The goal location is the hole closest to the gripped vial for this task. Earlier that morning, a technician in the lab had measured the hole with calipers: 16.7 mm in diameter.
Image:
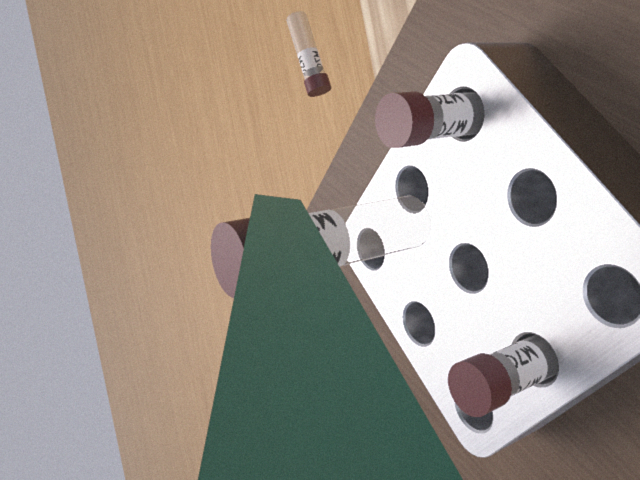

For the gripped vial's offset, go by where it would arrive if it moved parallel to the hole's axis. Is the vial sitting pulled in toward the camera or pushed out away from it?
Pushed out away from the camera, 0.9 mm.
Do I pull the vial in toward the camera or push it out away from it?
Pull it in toward the camera, 0.9 mm.
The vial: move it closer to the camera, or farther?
Closer
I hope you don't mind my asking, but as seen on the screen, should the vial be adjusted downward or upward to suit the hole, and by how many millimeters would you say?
Downward, 0.7 mm
